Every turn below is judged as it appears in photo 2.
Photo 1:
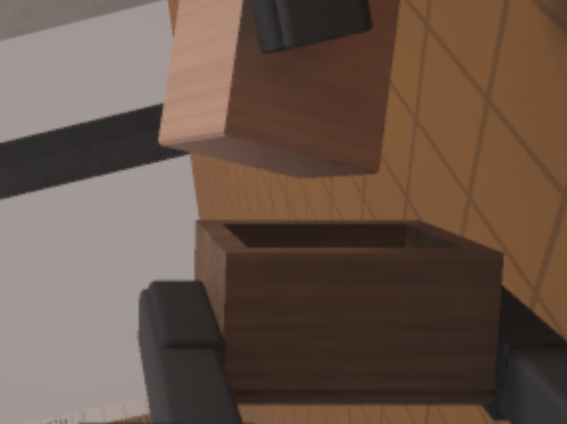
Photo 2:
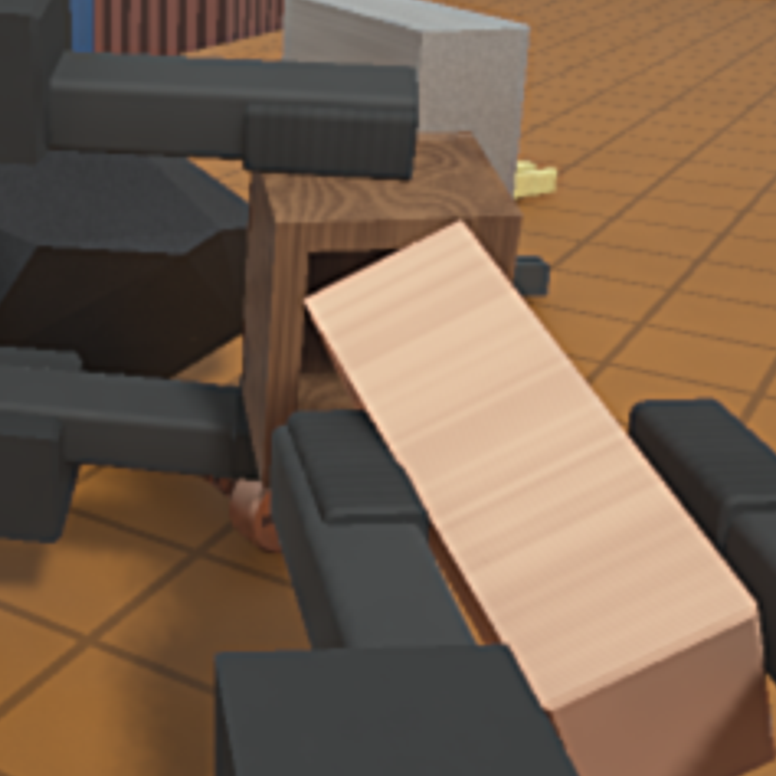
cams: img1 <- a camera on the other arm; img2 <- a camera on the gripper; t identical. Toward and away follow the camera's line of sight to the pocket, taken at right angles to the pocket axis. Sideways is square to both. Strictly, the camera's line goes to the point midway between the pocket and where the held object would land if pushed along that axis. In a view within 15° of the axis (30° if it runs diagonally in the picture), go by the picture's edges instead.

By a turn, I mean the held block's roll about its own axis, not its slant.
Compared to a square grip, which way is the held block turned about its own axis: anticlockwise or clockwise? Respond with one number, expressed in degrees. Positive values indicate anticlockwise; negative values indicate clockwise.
23
